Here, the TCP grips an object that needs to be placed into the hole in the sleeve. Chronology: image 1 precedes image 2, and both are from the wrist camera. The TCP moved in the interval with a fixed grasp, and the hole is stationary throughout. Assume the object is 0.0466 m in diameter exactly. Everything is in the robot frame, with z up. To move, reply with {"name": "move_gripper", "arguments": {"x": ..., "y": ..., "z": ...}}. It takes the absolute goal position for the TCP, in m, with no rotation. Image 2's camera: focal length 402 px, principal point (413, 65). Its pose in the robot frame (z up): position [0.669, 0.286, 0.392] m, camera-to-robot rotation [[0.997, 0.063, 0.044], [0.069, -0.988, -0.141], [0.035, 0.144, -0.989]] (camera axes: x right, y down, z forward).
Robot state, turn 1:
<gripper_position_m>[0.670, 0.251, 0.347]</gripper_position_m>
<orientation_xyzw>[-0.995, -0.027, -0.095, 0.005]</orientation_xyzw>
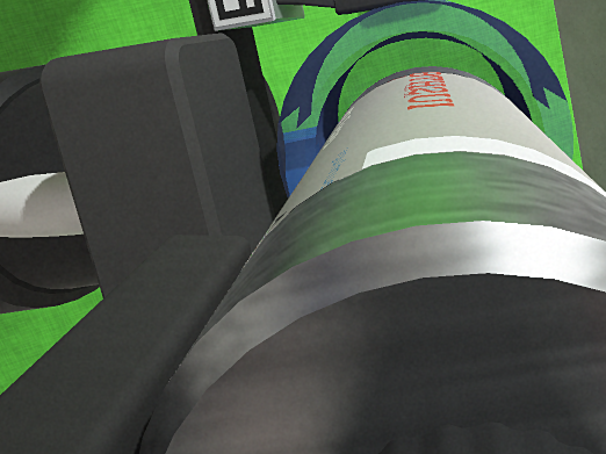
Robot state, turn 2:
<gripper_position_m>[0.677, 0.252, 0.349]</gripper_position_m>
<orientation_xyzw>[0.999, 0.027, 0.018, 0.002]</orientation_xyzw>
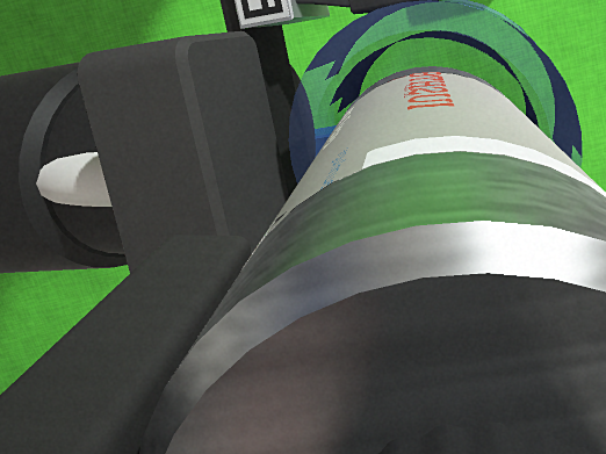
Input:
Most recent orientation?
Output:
[0.999, 0.027, 0.018, 0.002]
